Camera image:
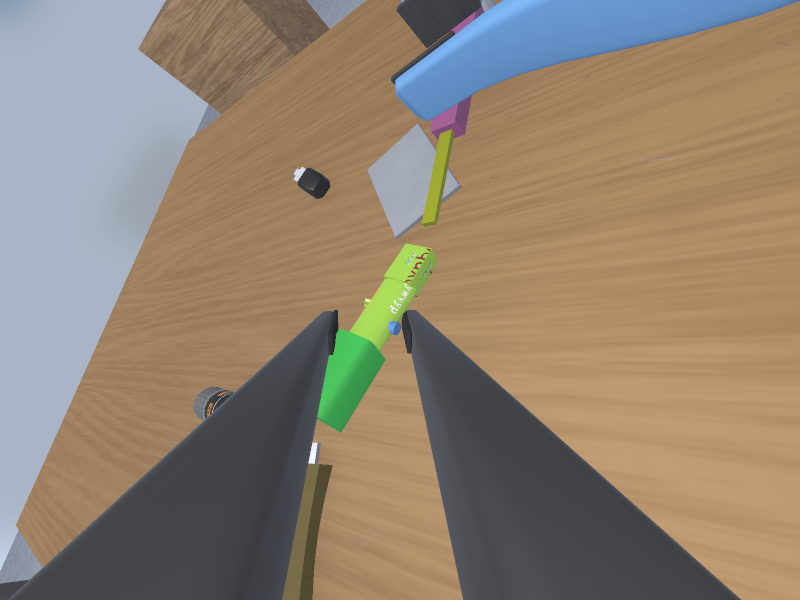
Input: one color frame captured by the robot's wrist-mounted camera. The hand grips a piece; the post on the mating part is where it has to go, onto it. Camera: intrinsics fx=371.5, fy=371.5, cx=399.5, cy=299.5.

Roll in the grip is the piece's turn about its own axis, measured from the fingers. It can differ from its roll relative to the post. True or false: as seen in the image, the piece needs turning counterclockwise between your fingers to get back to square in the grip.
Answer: False

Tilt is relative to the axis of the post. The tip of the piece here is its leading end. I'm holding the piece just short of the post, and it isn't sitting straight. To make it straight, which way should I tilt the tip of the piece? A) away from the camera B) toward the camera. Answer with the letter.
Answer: B

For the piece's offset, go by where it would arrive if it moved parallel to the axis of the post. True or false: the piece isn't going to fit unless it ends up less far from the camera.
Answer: False

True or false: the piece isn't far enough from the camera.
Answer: True

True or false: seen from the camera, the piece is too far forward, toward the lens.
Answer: True

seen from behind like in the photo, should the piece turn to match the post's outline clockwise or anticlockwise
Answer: anticlockwise

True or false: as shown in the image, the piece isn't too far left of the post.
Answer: False

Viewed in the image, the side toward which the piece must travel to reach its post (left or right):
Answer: Right

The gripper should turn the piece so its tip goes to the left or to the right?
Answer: So the tip goes to the left.
